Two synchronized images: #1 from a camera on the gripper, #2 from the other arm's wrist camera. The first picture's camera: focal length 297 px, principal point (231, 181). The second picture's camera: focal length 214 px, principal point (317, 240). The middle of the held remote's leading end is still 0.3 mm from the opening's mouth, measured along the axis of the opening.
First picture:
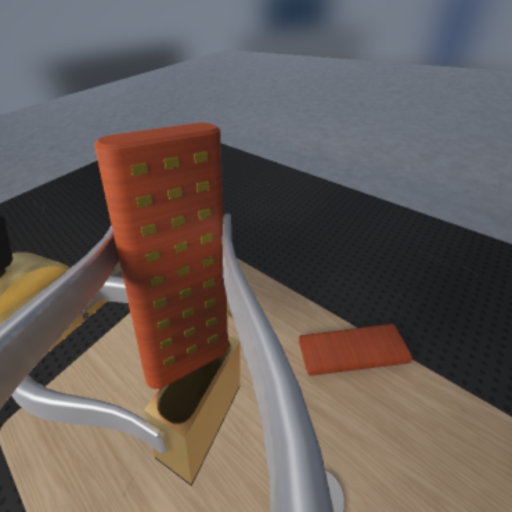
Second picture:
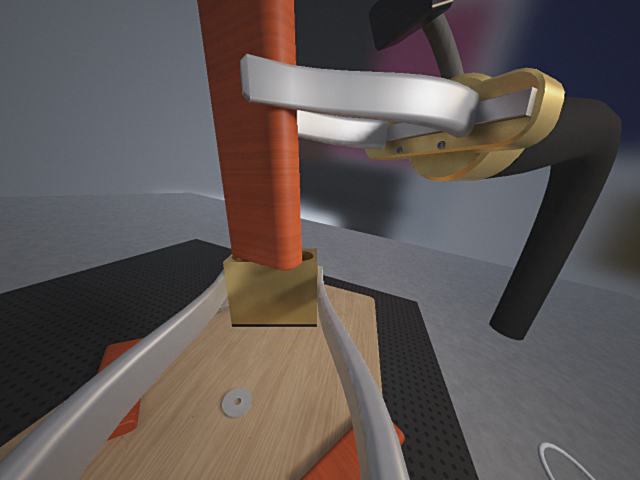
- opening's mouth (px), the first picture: (196, 371)
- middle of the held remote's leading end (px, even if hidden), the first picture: (188, 359)
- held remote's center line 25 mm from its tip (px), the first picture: (184, 325)
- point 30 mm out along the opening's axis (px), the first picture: (193, 330)
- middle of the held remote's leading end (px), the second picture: (265, 259)
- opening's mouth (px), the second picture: (274, 254)
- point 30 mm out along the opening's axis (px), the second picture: (270, 204)
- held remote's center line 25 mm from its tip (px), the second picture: (261, 215)
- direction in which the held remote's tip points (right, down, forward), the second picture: [0.01, 0.95, 0.31]
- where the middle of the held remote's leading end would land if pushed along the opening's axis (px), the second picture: (265, 259)
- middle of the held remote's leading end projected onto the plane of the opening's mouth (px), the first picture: (188, 359)
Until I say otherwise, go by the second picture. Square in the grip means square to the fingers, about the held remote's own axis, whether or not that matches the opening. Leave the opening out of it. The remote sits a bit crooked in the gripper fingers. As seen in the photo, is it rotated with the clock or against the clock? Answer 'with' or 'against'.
against
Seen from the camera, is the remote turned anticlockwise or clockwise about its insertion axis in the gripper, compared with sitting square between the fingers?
Anticlockwise
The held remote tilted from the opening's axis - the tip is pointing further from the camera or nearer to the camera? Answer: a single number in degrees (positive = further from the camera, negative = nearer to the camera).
0.7
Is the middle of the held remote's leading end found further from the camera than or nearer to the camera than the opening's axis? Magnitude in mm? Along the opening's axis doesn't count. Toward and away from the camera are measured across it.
6.8 mm nearer
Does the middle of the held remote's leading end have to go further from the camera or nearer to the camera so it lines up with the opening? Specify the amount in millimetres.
6.8 mm further
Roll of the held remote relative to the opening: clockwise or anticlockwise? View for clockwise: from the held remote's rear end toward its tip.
clockwise
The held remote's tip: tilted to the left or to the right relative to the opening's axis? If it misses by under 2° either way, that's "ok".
ok
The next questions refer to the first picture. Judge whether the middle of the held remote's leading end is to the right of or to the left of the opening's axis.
left
